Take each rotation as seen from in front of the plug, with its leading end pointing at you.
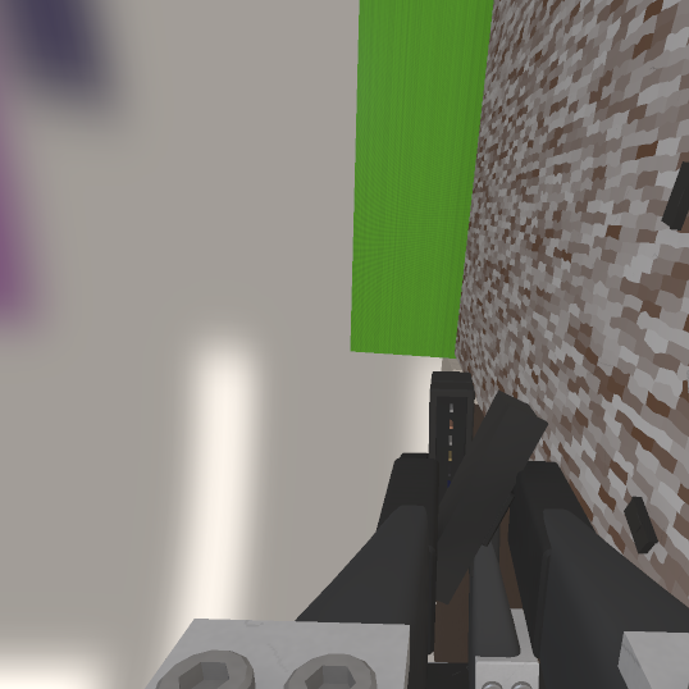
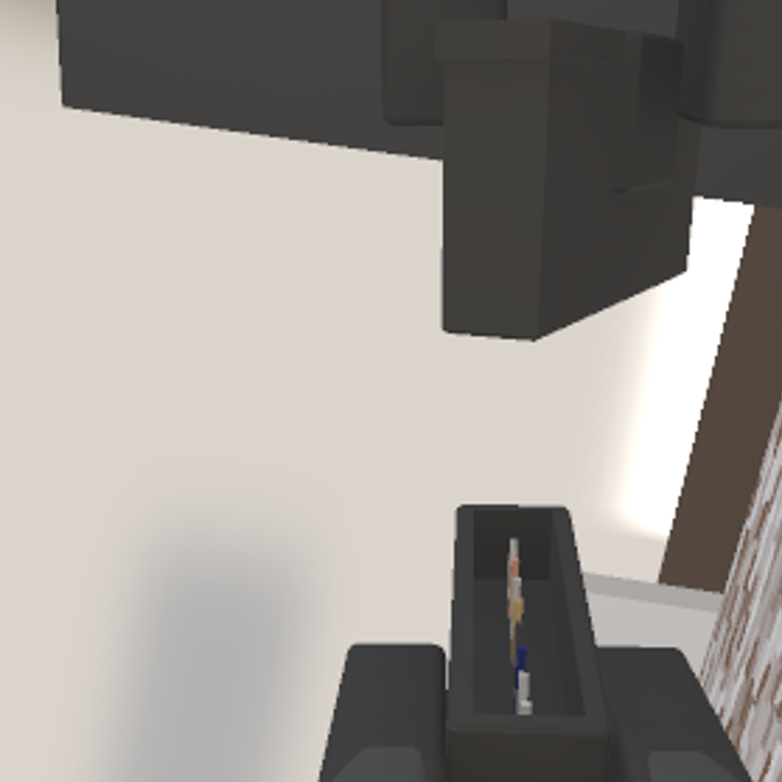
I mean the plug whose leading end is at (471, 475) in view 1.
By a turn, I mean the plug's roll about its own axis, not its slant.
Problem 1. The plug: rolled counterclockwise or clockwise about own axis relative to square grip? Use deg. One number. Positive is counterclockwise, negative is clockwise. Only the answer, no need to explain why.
+24.0
